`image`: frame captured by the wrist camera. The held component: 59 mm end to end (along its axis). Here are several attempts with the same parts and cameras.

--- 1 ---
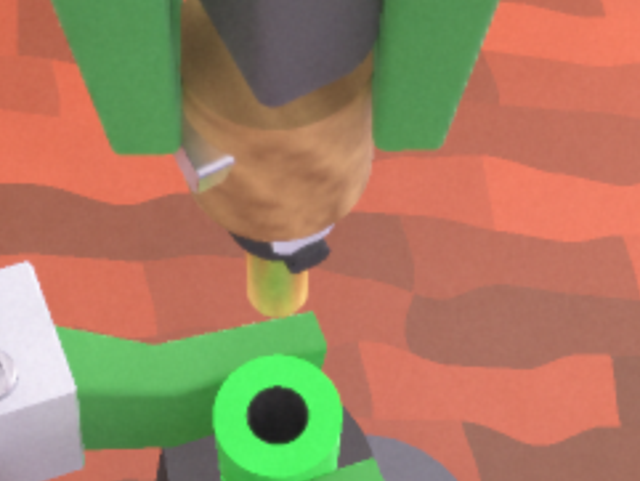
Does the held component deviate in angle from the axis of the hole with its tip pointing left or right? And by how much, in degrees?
0 degrees
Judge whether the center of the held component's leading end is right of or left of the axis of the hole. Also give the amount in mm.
0 mm
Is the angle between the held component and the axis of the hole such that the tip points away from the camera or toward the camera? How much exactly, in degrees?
0 degrees
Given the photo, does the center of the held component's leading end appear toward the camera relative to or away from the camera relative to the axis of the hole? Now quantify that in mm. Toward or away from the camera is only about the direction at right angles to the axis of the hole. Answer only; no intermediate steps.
away, 6 mm
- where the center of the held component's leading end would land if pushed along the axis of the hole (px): (278, 367)

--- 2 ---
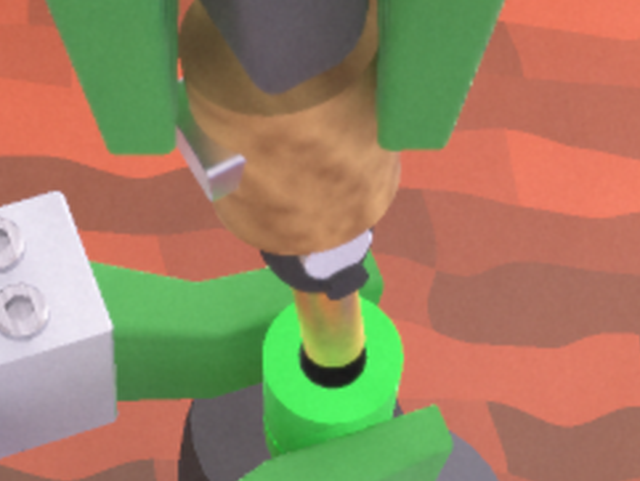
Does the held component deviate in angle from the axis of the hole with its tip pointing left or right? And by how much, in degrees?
right, 8 degrees
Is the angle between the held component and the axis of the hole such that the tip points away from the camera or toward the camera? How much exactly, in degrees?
toward, 8 degrees
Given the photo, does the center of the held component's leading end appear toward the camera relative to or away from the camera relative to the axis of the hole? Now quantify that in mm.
toward, 1 mm
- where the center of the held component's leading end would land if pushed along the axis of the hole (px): (331, 368)

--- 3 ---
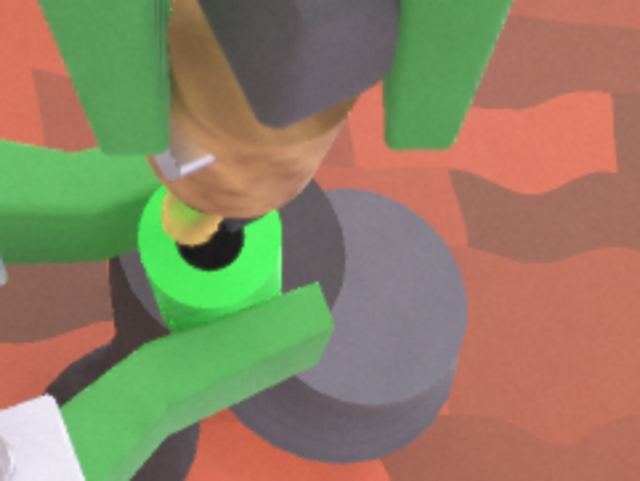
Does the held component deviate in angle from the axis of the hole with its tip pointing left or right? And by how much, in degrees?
left, 11 degrees
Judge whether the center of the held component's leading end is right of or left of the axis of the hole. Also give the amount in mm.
left, 2 mm
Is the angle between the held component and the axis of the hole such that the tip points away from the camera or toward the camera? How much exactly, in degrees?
away, 2 degrees
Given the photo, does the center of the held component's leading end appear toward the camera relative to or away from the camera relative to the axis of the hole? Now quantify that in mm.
away, 2 mm
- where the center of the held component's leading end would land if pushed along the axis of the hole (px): (189, 218)

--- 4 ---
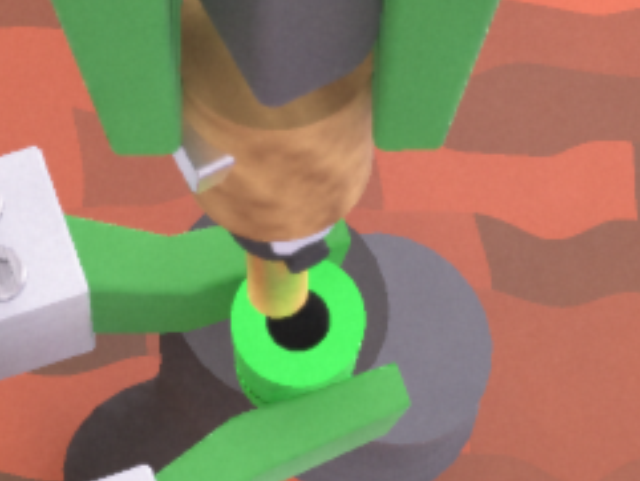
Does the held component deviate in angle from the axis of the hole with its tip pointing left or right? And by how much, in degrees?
0 degrees
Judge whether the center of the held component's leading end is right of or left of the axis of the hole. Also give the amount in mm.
left, 2 mm
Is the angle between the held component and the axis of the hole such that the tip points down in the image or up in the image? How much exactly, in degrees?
down, 10 degrees
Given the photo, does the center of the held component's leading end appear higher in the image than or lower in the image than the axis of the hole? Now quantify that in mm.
0 mm
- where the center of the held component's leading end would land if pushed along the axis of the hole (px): (276, 318)
